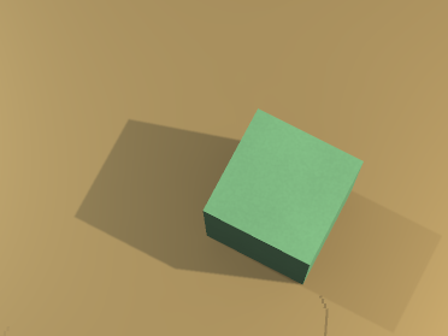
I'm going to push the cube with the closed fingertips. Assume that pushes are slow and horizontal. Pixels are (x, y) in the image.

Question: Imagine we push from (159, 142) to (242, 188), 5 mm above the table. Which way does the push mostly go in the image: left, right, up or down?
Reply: right

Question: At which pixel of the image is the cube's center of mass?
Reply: (281, 200)

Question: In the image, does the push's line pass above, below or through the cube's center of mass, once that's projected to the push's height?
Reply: Through it

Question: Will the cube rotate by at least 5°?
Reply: No
